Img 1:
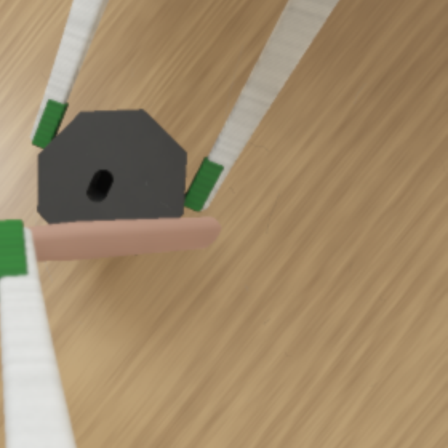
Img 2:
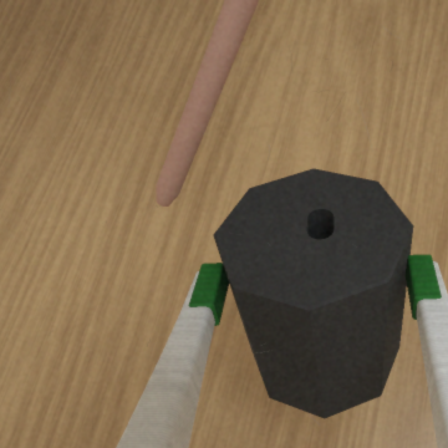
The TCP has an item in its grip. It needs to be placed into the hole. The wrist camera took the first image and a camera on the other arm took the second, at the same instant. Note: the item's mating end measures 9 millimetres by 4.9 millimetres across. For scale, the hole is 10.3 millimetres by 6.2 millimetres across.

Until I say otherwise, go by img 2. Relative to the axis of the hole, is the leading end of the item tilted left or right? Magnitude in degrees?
34.9° left

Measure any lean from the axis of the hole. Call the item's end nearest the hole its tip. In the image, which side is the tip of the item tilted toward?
Left

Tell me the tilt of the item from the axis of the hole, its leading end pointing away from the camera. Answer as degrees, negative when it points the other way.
-0.4
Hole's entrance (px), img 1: [99, 186]
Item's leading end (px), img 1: [214, 232]
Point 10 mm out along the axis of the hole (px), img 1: [97, 188]
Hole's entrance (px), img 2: [320, 223]
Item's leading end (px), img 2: [164, 199]
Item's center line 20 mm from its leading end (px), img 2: [195, 119]
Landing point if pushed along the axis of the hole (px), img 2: [178, 233]
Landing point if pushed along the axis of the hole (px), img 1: [210, 227]

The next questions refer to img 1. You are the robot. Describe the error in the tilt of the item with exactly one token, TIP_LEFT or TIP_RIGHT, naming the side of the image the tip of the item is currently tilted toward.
TIP_RIGHT

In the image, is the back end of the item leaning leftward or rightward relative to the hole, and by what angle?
Leftward, 34.8°
